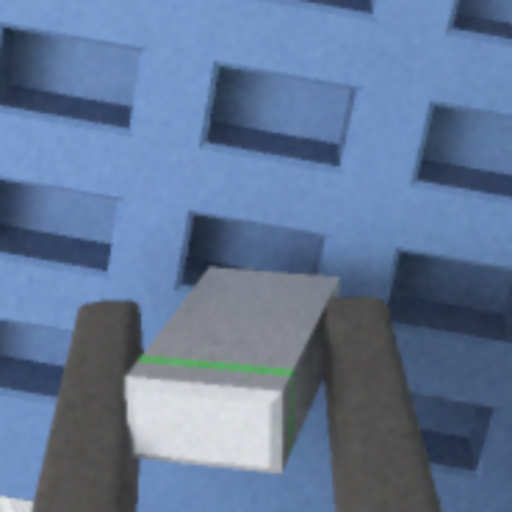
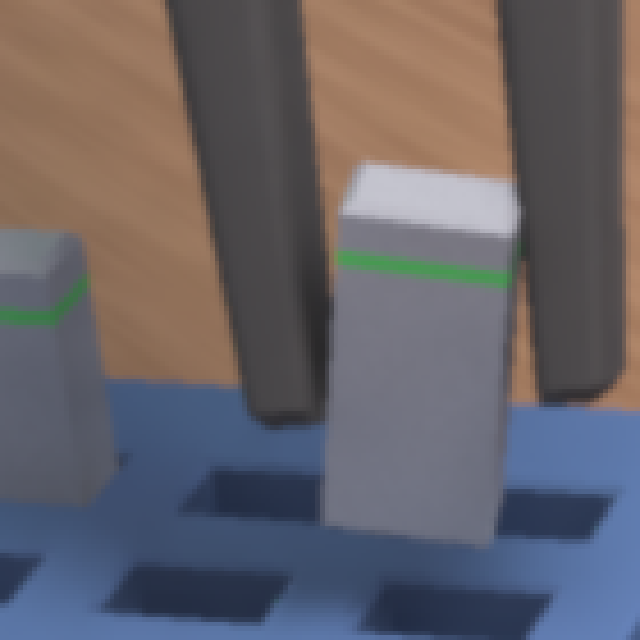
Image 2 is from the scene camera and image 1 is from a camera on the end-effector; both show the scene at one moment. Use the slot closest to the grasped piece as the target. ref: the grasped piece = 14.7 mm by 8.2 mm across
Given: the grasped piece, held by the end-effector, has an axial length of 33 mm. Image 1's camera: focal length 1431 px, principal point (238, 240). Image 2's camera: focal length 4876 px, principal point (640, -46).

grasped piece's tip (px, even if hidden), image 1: (275, 303)
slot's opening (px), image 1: (252, 263)
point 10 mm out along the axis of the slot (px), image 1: (249, 298)
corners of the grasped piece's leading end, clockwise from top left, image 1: (220, 273), (331, 281), (330, 334), (220, 324)
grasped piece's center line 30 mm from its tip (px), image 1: (209, 415)
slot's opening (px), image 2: (452, 608)
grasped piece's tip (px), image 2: (412, 518)
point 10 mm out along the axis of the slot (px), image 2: (439, 507)
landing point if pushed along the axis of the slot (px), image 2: (422, 600)
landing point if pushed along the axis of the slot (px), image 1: (276, 274)
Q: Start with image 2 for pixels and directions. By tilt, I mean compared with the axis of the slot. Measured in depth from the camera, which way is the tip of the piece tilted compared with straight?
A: Away from the camera
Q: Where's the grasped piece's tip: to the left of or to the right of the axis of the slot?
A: left
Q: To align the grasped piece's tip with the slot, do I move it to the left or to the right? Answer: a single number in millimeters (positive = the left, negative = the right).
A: -2.5
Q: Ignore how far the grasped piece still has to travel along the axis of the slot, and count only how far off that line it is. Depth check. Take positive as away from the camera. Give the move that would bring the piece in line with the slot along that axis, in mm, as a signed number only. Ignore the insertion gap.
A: -2.0
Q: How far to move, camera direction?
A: 2.0 mm toward the camera.
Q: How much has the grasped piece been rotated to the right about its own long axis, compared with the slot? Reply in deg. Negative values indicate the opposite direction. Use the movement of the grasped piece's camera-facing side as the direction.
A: +10
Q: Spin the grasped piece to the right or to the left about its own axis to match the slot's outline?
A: left
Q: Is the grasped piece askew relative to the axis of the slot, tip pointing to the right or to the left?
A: left
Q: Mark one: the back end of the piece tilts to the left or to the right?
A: right
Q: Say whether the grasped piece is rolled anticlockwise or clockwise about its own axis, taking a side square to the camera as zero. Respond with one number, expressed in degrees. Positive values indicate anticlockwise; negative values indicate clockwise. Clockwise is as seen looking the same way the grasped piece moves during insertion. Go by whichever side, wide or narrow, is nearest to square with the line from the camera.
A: -8
